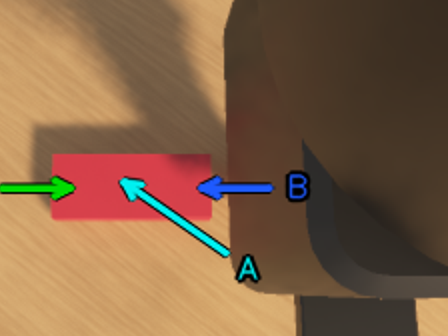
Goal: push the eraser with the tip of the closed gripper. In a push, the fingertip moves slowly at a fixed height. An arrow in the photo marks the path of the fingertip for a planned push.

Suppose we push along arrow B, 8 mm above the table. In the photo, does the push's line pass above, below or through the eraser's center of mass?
Through it

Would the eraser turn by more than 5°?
No.
